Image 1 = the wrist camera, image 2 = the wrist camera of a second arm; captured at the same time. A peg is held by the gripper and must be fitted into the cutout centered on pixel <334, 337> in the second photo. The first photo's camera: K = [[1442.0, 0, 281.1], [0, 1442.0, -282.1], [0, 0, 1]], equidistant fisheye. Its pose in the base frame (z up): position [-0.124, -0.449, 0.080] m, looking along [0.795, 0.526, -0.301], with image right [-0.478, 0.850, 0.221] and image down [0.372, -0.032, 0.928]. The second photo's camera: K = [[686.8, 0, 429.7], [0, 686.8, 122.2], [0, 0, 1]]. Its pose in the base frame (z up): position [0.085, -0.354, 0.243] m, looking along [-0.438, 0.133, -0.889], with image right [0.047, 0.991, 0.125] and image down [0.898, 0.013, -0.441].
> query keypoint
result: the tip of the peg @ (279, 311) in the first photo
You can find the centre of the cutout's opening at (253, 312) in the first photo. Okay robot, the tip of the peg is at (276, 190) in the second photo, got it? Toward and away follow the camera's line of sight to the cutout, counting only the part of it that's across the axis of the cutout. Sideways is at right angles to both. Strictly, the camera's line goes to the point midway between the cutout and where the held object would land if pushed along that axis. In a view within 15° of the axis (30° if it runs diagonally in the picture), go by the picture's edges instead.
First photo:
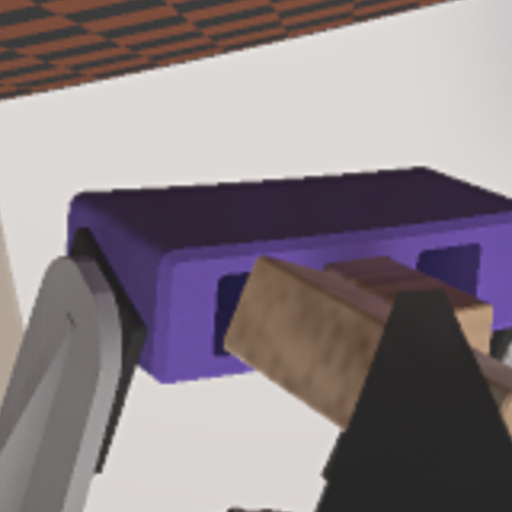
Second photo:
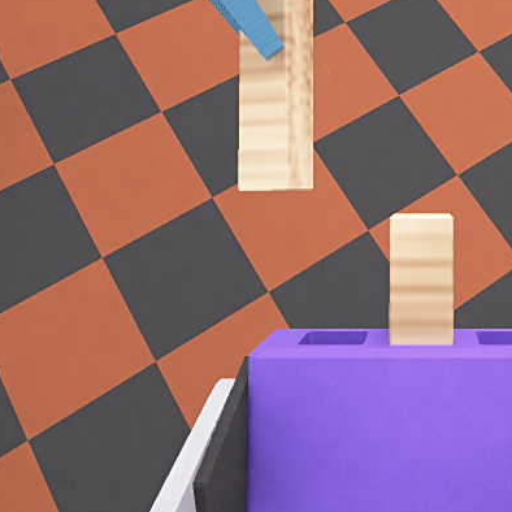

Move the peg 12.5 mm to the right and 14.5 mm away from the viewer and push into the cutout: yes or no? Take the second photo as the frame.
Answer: No. That move goes the wrong way. Turn the peg 19° anticlockwise, as seen from its back end. Move the peg 12.5 mm to the right and 14.5 mm toward the viewer. Then slide it straight in.
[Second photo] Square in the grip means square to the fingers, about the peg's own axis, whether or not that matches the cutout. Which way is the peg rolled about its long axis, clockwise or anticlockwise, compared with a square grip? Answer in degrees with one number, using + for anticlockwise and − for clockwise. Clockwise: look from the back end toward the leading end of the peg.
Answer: -28
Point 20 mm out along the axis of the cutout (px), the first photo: (332, 360)
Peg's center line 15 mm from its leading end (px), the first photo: (349, 353)
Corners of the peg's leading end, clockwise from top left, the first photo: (257, 256), (334, 277), (300, 363), (222, 345)
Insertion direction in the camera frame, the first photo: [-0.53, 0.02, 0.85]
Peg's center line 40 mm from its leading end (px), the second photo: (277, 13)
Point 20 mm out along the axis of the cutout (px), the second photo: (335, 236)
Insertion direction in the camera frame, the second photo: [0.00, 1.00, -0.10]
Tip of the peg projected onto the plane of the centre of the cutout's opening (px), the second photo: (273, 325)
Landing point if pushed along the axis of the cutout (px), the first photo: (166, 241)
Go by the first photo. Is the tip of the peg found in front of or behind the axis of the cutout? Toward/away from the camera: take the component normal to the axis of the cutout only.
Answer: In front
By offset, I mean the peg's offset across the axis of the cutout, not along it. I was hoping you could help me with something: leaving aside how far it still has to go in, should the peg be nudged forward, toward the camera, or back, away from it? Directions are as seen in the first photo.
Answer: back
